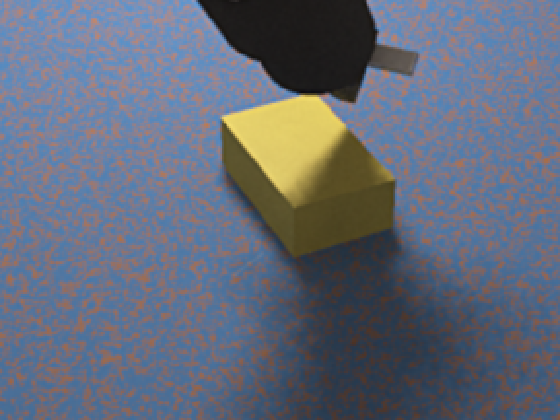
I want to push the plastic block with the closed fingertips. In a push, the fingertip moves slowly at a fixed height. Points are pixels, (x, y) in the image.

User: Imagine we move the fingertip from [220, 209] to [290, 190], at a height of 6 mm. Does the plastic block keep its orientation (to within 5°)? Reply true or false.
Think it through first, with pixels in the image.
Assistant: In the image, it goes mostly right.
The center of mass is at [304, 170]. Projected to the push's height, it's at [304, 185].
The push's line passes through the center of mass.
Pushing right, through the center of mass, slides it with almost no turn.
Answer: true
